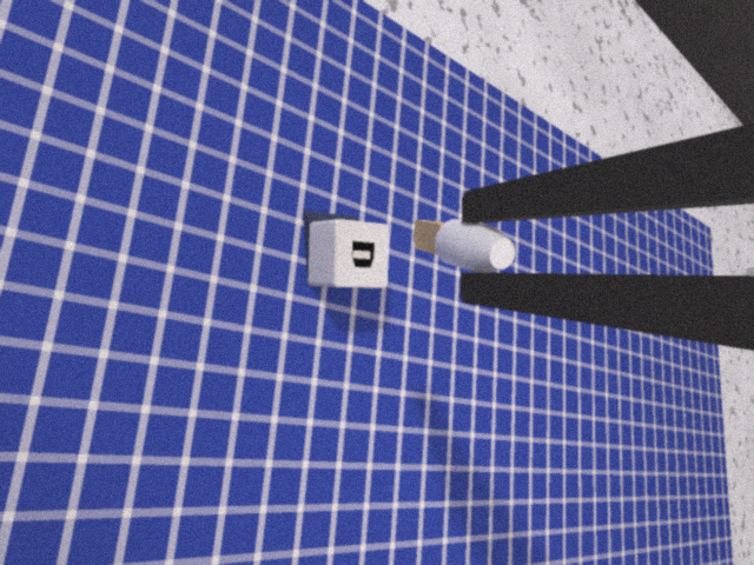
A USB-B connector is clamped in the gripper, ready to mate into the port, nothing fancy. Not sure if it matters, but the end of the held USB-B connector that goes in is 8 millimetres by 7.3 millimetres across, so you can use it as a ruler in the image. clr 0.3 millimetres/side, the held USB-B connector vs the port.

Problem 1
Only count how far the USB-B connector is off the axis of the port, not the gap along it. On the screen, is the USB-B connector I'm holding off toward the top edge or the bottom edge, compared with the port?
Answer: top

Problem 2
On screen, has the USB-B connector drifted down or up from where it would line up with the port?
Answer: Up

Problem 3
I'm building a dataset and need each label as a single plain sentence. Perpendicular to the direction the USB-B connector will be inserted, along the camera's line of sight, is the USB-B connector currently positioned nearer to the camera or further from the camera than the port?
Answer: It is positioned nearer to the camera.

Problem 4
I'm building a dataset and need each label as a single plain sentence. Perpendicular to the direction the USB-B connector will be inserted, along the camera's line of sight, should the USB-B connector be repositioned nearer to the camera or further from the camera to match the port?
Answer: It should be repositioned further from the camera.

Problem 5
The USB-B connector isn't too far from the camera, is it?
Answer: No, it isn't.

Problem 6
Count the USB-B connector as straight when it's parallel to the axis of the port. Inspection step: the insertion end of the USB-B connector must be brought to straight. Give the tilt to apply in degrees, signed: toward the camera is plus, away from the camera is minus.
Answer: 13.0°

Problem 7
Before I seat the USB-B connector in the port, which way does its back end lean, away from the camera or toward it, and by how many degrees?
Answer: Toward the camera, by 13.0 degrees.

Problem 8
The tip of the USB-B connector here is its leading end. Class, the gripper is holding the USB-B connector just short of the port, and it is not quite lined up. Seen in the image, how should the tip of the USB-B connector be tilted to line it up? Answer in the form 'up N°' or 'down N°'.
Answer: down 9.5°
